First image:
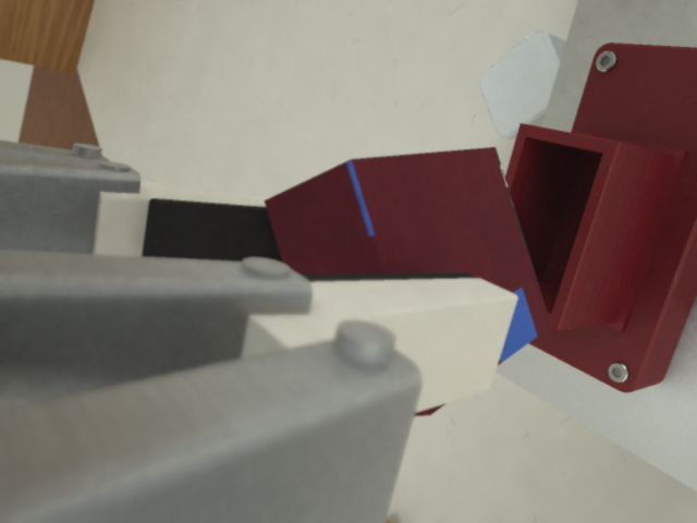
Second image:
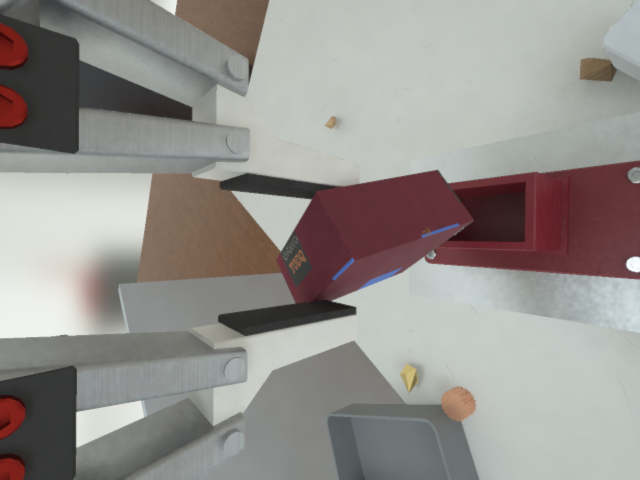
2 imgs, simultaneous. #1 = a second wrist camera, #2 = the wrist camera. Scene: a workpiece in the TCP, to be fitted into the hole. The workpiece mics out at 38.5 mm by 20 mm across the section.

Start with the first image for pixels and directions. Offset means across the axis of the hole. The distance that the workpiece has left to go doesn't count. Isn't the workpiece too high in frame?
No

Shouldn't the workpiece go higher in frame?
Yes

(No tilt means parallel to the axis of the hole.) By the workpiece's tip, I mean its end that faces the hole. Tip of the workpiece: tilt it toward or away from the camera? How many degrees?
Toward, 11°

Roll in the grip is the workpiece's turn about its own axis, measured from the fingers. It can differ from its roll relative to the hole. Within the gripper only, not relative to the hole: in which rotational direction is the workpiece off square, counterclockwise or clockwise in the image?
Counterclockwise

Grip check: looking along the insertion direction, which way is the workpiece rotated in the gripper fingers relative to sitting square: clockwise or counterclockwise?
Counterclockwise

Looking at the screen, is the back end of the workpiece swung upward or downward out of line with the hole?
downward

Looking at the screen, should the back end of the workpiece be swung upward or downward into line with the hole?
upward

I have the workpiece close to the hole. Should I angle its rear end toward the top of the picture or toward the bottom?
Top

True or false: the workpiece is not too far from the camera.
True

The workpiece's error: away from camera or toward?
Toward the camera.

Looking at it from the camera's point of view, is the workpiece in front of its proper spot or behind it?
front

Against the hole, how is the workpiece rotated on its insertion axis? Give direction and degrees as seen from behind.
Anticlockwise 32°

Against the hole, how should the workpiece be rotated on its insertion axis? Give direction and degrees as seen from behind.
Clockwise 32°
